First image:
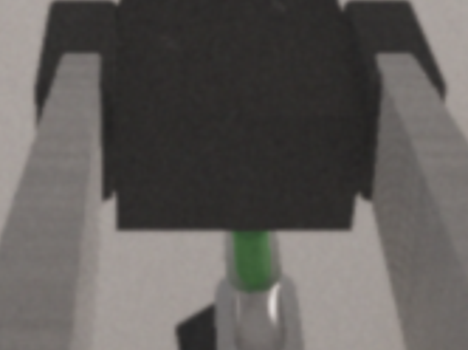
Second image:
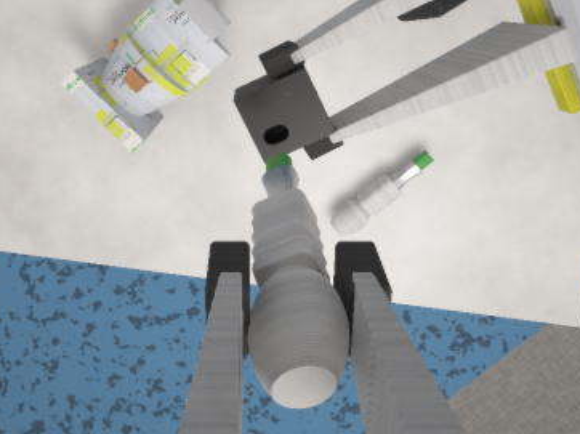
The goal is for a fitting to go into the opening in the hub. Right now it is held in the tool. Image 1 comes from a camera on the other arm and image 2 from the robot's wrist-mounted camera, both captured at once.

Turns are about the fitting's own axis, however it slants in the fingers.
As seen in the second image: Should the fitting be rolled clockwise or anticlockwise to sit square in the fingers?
Clockwise

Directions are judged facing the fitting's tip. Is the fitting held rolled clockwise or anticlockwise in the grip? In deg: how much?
26° clockwise

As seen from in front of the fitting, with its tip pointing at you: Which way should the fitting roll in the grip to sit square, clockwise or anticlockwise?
Anticlockwise

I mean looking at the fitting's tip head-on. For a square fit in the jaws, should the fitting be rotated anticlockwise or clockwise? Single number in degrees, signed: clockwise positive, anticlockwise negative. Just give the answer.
-26

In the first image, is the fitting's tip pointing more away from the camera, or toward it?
Toward
